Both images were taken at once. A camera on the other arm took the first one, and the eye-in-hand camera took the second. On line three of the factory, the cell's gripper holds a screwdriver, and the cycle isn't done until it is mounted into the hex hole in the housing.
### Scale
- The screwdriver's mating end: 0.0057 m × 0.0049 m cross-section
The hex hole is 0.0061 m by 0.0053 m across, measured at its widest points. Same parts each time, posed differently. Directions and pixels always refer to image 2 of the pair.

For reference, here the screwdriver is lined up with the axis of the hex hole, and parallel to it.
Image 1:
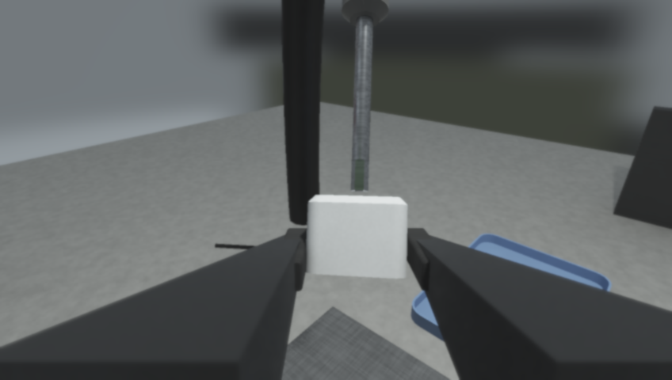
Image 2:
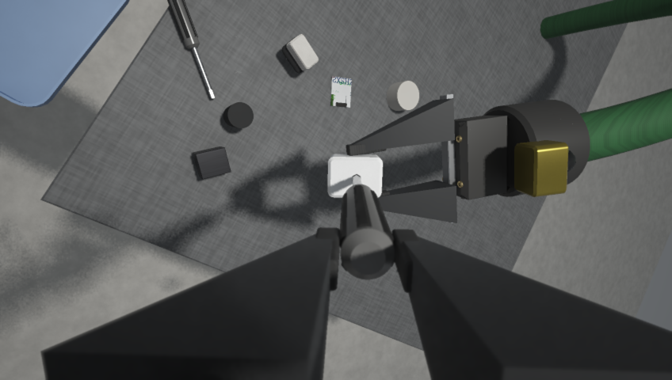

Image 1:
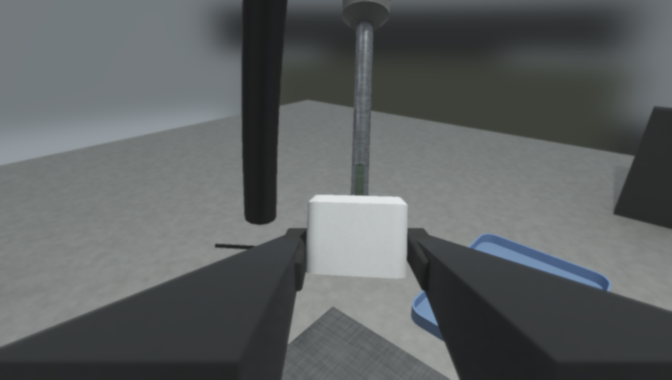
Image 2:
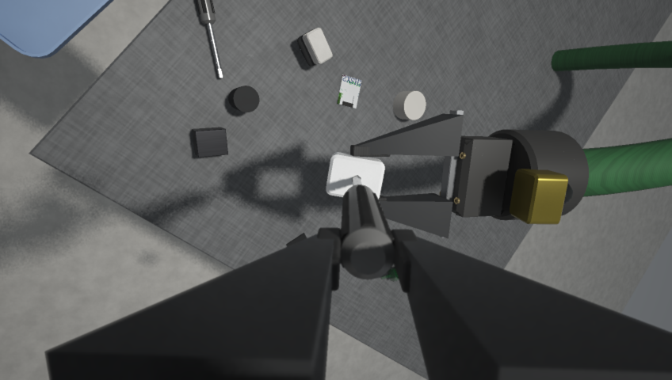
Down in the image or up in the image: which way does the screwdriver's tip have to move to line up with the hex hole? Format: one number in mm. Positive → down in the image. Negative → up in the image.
0.0

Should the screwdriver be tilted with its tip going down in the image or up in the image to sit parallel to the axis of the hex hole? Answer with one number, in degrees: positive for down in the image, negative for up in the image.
0

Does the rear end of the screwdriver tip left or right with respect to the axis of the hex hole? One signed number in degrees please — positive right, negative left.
0

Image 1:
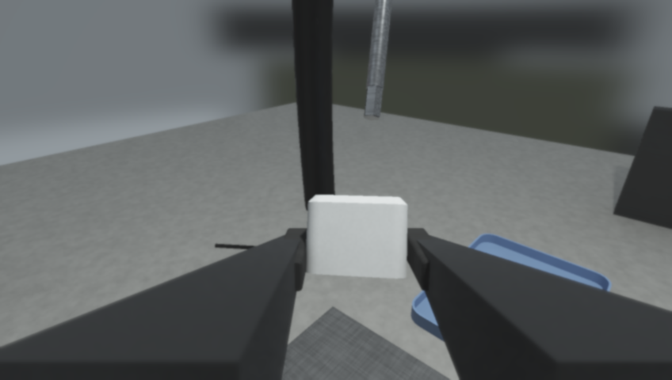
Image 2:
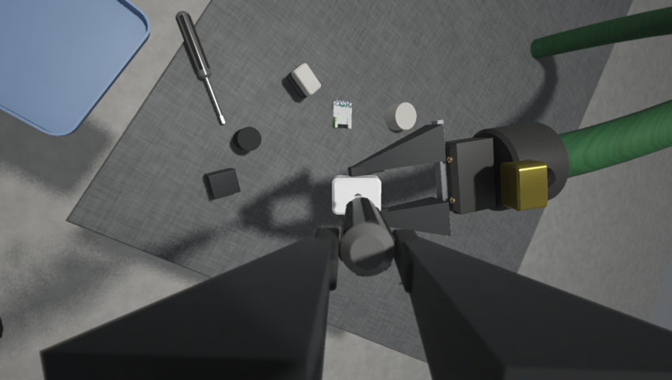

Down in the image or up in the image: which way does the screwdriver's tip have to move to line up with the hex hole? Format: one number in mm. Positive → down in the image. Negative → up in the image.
3.3

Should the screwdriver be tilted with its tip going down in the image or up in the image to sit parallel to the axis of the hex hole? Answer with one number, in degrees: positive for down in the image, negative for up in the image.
-4

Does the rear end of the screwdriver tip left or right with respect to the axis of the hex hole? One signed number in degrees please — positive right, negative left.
0

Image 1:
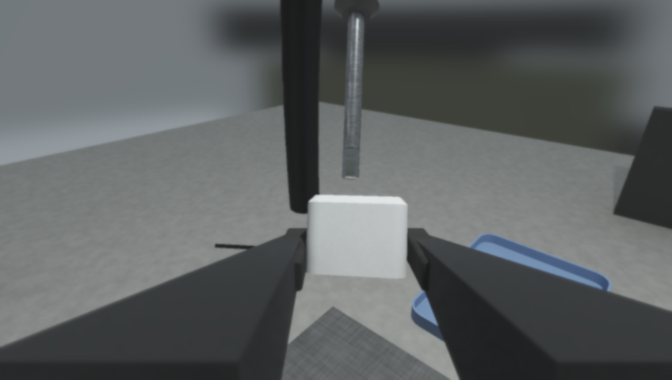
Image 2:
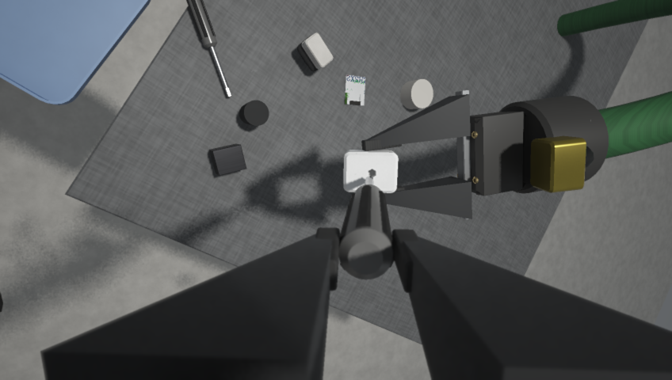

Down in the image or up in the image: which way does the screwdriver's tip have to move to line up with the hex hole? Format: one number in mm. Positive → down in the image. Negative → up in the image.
-3.2

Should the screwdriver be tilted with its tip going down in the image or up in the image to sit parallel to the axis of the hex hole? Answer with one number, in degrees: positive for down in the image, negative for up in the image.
0

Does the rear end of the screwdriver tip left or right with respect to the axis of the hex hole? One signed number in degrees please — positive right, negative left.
-2

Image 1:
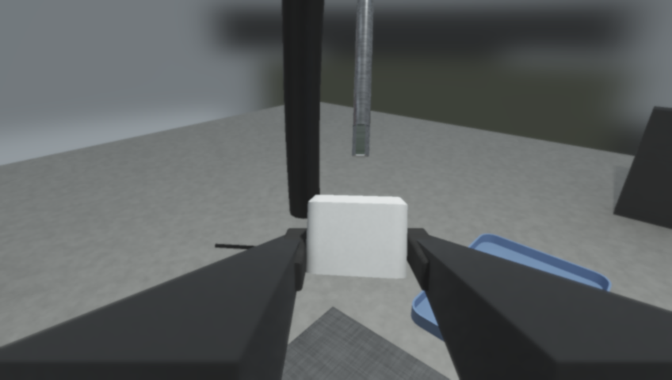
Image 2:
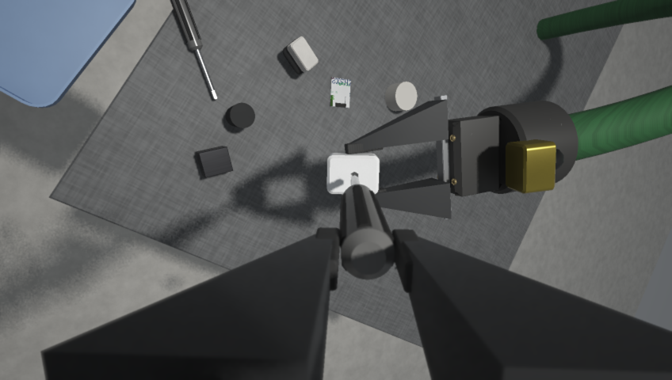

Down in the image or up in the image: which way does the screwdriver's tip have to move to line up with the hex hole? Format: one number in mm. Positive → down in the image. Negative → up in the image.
0.0

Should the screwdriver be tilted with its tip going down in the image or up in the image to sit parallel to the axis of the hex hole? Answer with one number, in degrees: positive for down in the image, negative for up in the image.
0

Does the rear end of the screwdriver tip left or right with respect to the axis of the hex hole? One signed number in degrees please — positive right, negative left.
1
